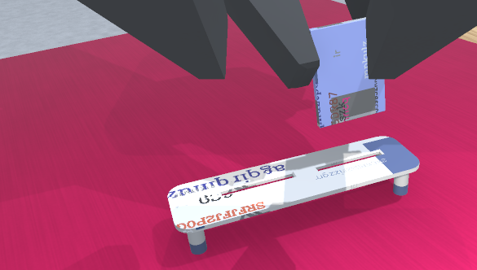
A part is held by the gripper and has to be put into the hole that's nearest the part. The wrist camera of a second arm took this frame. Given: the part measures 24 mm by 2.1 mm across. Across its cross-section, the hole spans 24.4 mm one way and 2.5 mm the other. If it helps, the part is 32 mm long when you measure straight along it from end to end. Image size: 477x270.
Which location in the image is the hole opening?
(349, 159)
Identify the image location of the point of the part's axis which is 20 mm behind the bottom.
(348, 60)
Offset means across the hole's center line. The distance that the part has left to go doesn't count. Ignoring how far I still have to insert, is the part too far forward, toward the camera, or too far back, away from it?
It's too far back.
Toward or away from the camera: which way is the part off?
Away from the camera
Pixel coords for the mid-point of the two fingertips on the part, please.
(349, 68)
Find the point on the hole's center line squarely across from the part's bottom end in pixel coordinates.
(349, 121)
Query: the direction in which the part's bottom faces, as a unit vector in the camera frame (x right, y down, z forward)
[0.11, 0.88, 0.45]
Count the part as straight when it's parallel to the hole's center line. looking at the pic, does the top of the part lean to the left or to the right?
left
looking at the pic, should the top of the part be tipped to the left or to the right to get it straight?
right
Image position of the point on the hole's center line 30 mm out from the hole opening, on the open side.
(350, 78)
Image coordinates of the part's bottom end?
(352, 118)
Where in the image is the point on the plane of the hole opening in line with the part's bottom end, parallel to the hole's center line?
(351, 156)
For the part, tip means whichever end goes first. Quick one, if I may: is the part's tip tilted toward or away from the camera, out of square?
Toward
